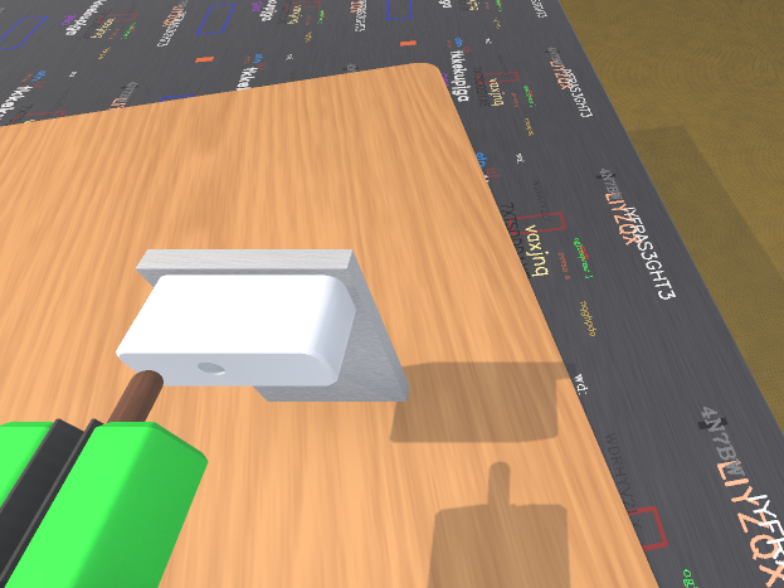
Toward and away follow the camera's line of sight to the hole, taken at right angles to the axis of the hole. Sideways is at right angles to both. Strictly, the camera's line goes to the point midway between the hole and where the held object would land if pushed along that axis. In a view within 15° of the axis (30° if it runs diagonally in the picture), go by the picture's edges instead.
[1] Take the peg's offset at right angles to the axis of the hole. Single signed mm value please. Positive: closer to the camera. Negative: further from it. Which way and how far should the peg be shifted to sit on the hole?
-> -13.1

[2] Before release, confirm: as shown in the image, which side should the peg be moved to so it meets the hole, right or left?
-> Right
